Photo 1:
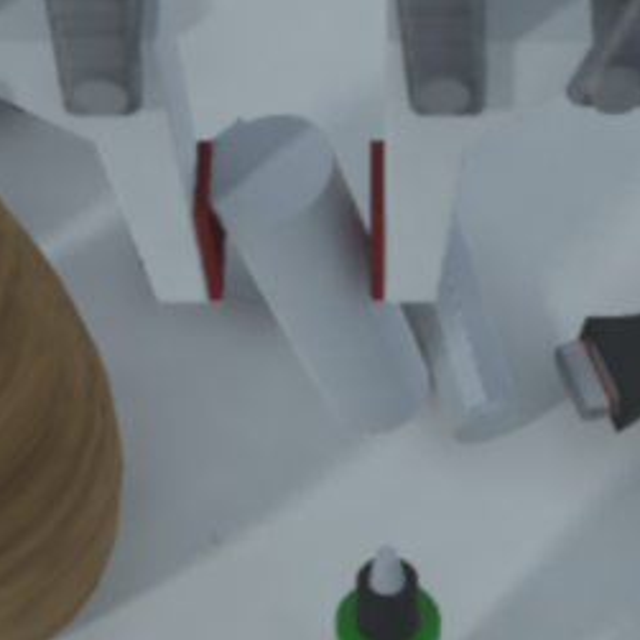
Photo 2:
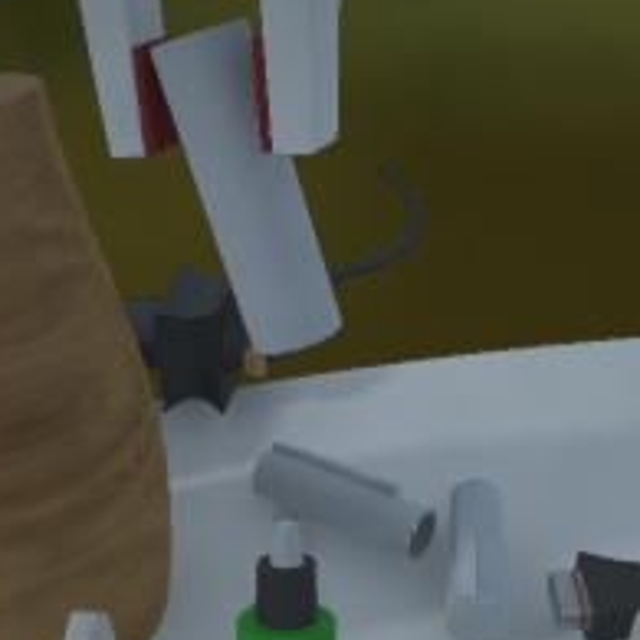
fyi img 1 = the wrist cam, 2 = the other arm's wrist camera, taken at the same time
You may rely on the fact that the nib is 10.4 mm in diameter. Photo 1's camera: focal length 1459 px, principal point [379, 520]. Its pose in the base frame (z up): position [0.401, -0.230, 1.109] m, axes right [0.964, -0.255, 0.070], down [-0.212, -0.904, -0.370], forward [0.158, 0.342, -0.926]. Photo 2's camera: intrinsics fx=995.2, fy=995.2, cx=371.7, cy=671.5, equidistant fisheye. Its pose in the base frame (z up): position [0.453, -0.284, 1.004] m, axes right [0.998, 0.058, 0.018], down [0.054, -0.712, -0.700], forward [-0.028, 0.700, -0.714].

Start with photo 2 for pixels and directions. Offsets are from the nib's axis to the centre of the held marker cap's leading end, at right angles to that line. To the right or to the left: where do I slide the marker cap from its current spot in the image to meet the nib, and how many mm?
To the left, 1.4 mm

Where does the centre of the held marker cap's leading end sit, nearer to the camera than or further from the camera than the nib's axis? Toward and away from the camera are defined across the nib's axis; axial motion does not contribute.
Further

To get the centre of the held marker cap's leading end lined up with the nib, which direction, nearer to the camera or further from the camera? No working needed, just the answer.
Nearer

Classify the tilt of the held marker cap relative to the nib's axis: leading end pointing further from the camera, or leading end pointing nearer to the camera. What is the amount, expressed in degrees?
10° further

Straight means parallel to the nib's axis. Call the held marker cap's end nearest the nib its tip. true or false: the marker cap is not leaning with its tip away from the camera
false
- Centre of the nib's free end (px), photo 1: [386, 554]
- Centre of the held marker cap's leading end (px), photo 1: [378, 388]
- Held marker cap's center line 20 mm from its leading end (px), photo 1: [339, 310]
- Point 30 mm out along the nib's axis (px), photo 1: [384, 410]
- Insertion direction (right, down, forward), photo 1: [0.01, 0.64, 0.77]
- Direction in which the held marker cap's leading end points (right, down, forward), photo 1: [0.23, 0.39, 0.89]
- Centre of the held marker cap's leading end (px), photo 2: [297, 335]
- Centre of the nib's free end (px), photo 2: [286, 523]
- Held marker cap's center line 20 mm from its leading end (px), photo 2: [257, 213]
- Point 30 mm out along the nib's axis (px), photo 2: [288, 330]
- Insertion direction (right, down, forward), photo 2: [-0.04, 0.89, 0.46]
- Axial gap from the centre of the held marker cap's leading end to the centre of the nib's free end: 0.0284 m
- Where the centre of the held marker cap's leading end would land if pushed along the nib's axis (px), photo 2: [295, 512]
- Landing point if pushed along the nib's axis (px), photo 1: [381, 524]

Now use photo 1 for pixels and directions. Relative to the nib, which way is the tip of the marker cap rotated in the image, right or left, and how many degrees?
Right, 13 degrees

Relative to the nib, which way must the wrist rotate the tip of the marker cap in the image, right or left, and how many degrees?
Left, 13 degrees

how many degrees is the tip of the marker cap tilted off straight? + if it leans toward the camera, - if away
-16°
